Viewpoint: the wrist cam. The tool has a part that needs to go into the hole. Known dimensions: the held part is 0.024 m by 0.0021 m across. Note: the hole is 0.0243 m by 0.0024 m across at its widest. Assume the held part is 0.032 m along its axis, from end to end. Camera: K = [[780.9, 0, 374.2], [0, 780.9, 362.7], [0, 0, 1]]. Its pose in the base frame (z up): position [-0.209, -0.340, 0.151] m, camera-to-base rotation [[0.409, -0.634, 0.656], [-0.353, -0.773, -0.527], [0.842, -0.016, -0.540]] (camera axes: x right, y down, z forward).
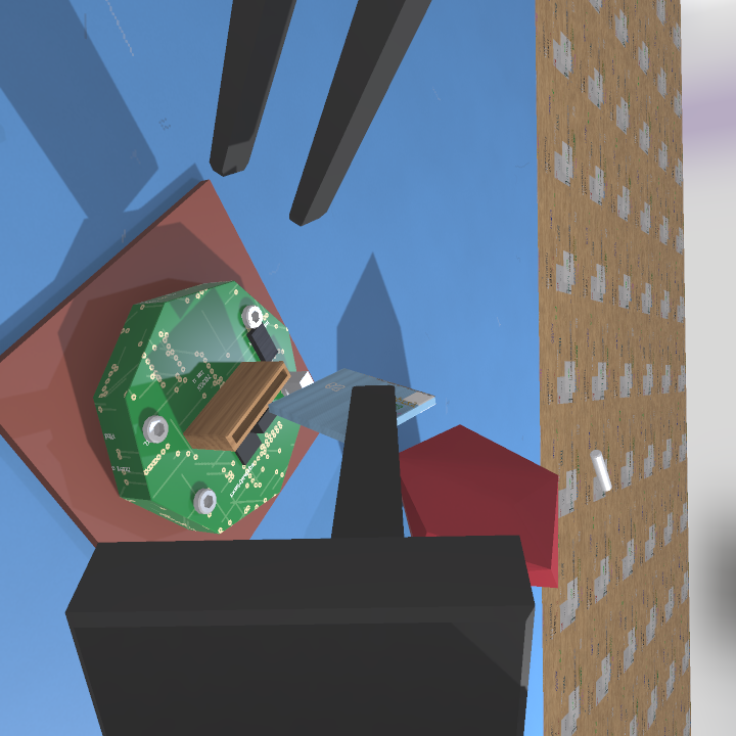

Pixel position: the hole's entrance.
[261, 404]
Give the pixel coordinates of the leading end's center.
[307, 389]
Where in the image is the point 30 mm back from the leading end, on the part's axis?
[391, 418]
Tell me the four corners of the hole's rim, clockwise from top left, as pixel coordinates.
[283, 367], [287, 375], [236, 443], [231, 436]
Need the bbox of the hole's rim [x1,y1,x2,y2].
[231, 367, 287, 443]
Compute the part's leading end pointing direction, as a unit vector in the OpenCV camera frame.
[-0.67, -0.19, 0.71]
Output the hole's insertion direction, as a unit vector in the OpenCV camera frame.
[-0.84, 0.02, 0.54]
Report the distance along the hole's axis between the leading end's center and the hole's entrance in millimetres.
6.1 mm
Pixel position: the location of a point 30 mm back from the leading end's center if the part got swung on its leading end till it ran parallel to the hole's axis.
[413, 389]
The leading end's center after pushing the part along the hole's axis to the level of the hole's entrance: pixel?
[288, 389]
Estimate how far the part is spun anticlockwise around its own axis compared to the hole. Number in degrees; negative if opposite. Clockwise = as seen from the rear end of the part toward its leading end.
-17
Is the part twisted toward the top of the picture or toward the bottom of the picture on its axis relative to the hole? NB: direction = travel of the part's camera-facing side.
Up
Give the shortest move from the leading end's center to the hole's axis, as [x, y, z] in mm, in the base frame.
[-10.1, 4.0, 0.0]
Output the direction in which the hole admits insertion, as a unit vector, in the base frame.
[0.00, 0.00, -1.00]
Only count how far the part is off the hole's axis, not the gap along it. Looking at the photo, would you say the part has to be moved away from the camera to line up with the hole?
No
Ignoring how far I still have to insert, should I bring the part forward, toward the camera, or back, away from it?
I should bring it forward.
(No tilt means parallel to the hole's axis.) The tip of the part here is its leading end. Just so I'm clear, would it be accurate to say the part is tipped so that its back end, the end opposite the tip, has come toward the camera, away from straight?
Yes
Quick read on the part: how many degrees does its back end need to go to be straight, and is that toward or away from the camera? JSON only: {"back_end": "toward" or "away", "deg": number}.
{"back_end": "away", "deg": 14}
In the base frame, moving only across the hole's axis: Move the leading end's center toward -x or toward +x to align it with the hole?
-x
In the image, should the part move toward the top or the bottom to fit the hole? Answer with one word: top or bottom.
bottom
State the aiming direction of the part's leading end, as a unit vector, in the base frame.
[0.32, 0.01, -0.95]
